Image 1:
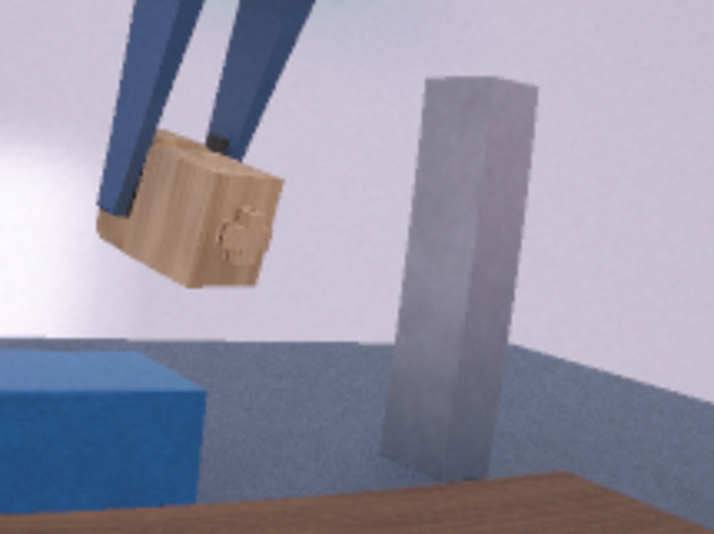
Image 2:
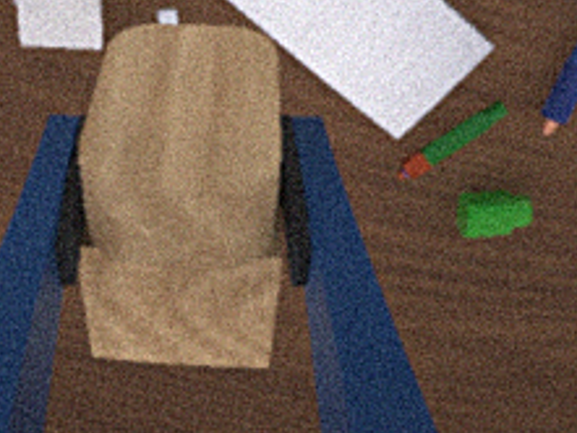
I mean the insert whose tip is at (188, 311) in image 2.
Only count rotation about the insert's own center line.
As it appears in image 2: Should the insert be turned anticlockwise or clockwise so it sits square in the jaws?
anticlockwise
